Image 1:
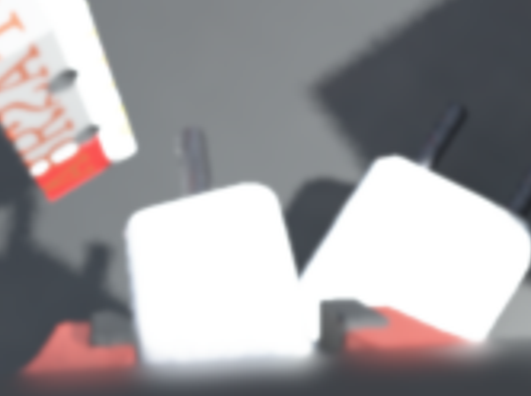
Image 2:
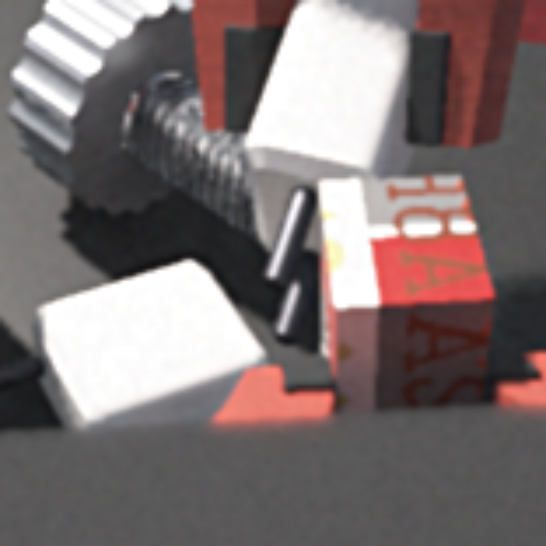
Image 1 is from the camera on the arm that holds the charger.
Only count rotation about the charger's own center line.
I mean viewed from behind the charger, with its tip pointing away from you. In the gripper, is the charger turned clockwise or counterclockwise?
counterclockwise

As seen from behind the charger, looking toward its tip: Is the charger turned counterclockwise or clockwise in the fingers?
counterclockwise

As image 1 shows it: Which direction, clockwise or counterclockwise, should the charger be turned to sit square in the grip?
clockwise

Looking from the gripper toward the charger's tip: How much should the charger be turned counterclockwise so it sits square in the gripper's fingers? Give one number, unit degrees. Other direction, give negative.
-15
